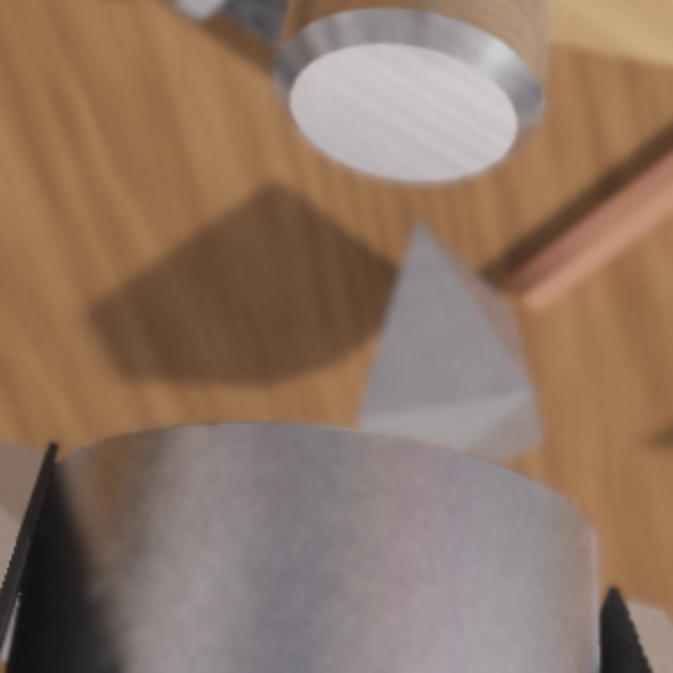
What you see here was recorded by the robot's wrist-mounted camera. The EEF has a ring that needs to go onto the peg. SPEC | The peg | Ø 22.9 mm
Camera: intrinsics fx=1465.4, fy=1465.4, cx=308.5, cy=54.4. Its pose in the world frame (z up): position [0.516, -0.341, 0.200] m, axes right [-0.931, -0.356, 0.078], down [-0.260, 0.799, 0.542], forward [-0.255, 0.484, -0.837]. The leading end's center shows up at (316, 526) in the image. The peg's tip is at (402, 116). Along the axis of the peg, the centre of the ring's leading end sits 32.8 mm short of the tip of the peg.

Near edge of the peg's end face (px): (414, 46)
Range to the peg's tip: 12.2 cm
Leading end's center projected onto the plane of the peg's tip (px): (378, 161)
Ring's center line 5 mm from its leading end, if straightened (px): (304, 593)

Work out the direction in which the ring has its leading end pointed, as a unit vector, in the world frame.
[-0.03, -0.40, -0.91]

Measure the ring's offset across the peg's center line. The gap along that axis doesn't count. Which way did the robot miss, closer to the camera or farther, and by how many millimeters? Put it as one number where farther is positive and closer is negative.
+7.1 mm

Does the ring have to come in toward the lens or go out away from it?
in

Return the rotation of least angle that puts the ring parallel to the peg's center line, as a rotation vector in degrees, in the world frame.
[1, 5, -2]

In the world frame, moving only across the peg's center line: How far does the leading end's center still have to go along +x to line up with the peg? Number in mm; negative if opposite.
1.0

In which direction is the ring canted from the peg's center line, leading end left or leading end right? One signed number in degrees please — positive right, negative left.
-4

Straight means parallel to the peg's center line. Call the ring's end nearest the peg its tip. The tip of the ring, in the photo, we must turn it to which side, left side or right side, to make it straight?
right

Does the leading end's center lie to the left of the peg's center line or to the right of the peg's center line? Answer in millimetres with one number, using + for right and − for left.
-1.3

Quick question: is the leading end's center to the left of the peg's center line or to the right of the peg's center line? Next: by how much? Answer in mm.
1.3 mm left

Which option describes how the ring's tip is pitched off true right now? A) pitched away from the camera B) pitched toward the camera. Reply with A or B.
B

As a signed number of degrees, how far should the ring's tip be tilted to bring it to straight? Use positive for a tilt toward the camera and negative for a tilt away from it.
-3°

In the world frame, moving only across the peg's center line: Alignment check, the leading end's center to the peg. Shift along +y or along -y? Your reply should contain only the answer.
-y
